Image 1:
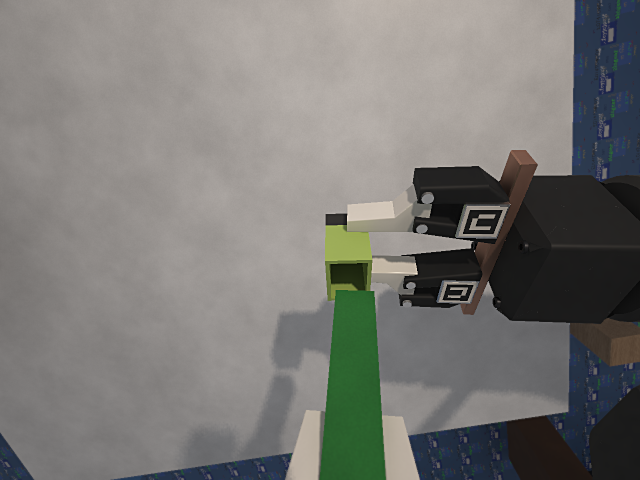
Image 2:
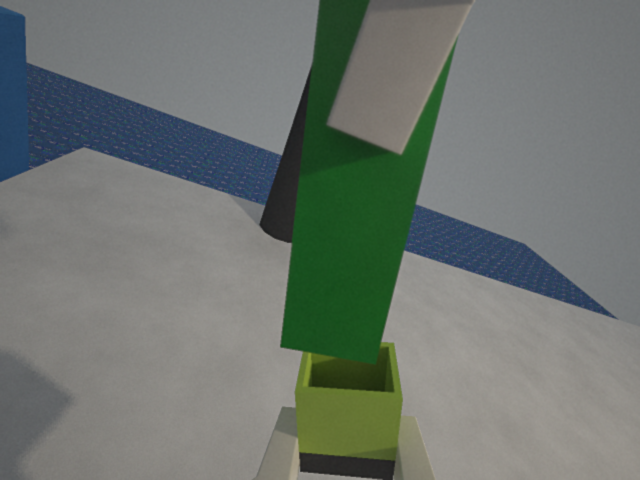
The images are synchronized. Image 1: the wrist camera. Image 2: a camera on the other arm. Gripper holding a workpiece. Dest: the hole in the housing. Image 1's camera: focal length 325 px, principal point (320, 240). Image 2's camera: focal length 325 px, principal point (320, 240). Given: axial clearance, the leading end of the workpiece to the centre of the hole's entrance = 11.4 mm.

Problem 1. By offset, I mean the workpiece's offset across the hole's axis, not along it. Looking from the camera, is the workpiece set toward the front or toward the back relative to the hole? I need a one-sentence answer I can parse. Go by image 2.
It is set toward the front.

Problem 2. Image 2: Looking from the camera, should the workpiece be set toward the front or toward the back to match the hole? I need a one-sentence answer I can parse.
It should be set toward the back.

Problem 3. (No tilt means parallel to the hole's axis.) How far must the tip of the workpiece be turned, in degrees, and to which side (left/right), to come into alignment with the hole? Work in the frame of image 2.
9 degrees, right

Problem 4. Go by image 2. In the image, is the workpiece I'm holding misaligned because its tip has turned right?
No

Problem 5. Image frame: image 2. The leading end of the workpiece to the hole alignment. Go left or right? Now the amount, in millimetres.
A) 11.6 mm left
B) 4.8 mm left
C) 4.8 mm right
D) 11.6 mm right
C

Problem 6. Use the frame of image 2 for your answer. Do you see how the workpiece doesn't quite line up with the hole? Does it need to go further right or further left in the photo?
It needs to go further right.

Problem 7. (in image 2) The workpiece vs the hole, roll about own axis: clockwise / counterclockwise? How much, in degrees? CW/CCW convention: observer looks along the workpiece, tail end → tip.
0°

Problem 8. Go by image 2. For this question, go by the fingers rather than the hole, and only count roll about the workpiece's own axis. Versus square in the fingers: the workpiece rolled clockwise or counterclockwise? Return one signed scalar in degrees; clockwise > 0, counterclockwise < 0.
0

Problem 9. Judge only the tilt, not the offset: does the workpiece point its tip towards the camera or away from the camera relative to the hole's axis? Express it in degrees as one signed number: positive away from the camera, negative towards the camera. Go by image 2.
-4

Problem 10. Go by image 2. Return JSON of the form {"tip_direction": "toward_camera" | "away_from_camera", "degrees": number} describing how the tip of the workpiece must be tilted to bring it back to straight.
{"tip_direction": "away_from_camera", "degrees": 4}

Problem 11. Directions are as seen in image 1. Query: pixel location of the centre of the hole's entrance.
(348, 281)

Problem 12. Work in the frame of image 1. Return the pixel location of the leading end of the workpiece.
(354, 310)

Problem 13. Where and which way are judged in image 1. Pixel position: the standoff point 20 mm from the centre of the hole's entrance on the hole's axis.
(350, 321)

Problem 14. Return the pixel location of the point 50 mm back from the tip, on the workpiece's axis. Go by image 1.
(353, 439)

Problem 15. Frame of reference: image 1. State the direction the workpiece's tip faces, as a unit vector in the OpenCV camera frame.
[0.10, -0.55, 0.83]

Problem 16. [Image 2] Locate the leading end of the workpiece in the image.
(329, 335)

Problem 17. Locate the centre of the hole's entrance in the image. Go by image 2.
(348, 365)

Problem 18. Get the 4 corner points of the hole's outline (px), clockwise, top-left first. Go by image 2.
(310, 342), (388, 346), (394, 392), (302, 386)

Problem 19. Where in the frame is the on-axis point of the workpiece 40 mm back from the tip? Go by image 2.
(359, 171)

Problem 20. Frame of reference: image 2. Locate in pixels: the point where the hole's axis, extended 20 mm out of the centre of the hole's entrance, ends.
(350, 301)

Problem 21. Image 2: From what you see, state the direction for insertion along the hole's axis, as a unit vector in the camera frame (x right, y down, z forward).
[0.02, 0.91, 0.41]

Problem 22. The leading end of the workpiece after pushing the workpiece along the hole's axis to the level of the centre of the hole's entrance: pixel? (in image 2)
(329, 369)

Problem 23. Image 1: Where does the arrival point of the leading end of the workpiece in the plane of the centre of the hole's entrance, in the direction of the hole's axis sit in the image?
(353, 288)
